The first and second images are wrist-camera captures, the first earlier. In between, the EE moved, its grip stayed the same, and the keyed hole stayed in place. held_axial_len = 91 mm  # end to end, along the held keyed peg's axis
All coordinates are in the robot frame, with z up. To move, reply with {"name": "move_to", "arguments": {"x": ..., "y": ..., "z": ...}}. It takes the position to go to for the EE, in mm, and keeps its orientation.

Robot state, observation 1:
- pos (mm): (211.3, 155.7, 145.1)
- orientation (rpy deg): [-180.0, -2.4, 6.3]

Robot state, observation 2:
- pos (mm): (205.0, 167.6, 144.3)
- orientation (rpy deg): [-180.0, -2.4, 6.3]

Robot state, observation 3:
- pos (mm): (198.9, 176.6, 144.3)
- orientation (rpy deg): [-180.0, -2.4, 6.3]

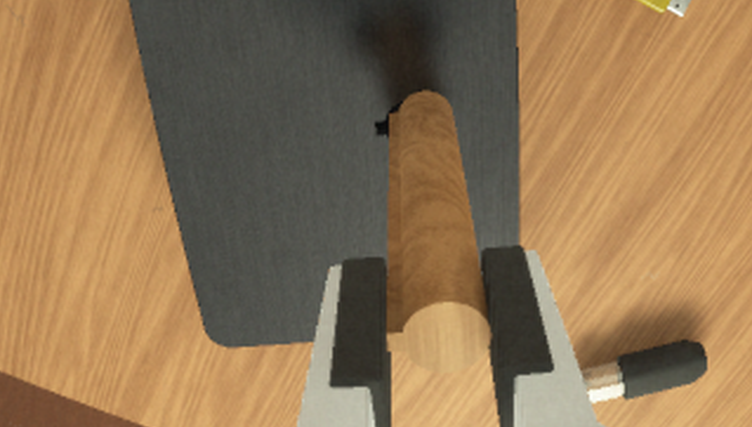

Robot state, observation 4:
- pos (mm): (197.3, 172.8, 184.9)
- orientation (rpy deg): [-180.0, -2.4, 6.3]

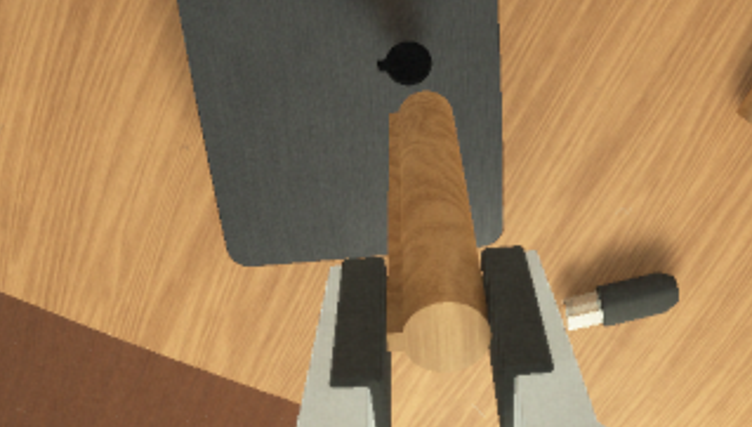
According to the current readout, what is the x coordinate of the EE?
197.3 mm
